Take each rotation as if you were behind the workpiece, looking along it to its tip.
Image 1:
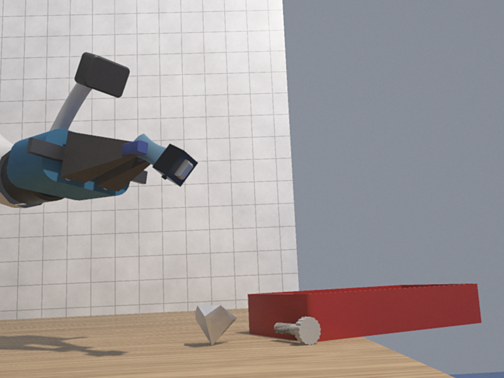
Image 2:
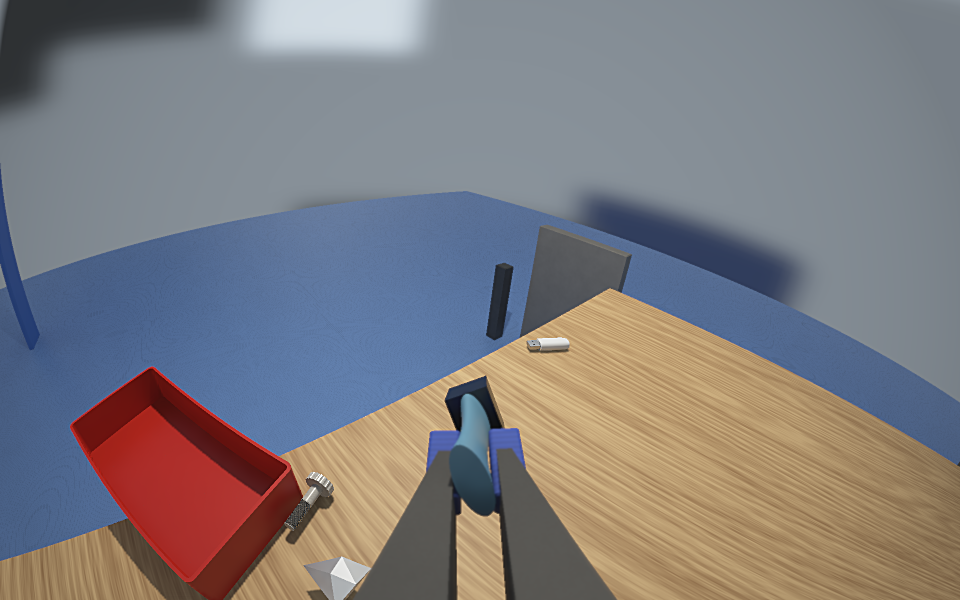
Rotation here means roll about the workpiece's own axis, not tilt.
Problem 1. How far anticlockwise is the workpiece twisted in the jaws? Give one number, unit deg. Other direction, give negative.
18
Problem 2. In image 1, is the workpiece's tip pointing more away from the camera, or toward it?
toward
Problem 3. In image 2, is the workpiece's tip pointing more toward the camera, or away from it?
away
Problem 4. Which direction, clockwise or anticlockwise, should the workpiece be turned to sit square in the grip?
clockwise
